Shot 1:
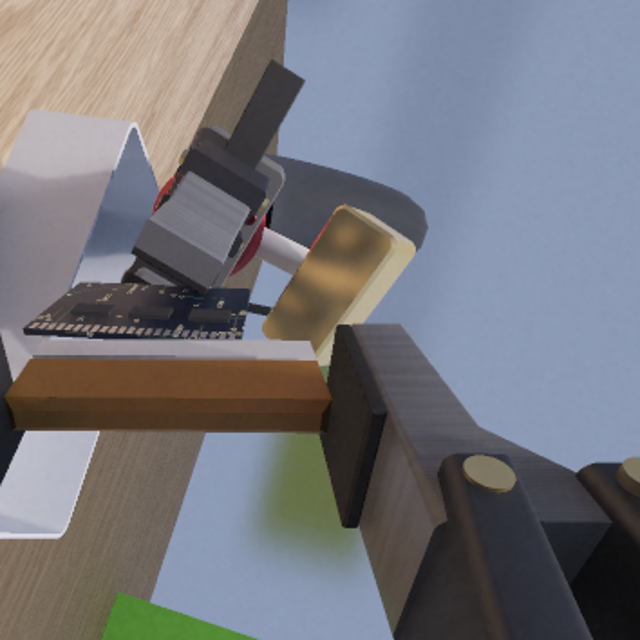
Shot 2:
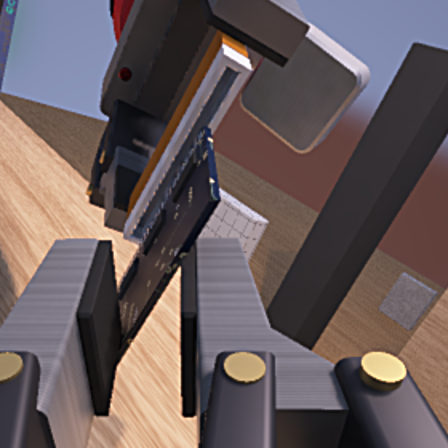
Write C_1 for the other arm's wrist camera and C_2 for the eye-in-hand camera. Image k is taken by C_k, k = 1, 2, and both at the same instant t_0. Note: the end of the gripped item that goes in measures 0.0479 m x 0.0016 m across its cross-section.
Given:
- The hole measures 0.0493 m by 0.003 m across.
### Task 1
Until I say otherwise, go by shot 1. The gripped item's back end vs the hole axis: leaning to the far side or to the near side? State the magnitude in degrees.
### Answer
far side, 1°

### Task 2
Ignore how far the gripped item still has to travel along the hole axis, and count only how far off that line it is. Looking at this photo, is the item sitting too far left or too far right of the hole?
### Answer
It's sitting too far left.

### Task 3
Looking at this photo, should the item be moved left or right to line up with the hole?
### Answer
It should be moved right.

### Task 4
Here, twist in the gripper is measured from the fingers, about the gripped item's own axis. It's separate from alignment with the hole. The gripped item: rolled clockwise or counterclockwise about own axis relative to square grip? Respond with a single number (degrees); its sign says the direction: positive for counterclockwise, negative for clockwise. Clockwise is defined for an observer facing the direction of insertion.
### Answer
-29

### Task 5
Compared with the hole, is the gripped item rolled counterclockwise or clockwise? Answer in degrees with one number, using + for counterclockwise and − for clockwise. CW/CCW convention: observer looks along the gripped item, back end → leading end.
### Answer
0

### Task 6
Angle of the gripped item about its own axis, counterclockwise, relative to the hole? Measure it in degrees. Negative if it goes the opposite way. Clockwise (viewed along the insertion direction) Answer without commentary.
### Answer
0
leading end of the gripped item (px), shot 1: (128, 337)
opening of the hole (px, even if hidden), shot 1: (175, 354)
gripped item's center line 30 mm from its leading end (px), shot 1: (158, 295)
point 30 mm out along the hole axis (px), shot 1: (183, 302)
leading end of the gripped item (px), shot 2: (158, 215)
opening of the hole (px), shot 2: (178, 165)
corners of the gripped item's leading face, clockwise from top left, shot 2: (203, 126), (209, 130), (123, 286), (117, 283)
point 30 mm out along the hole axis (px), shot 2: (173, 239)
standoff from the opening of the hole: 7.2 mm
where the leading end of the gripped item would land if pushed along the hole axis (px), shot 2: (160, 199)
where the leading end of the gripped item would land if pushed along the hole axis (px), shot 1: (123, 352)

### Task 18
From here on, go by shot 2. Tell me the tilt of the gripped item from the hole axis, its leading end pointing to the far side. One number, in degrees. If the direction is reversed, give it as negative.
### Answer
7
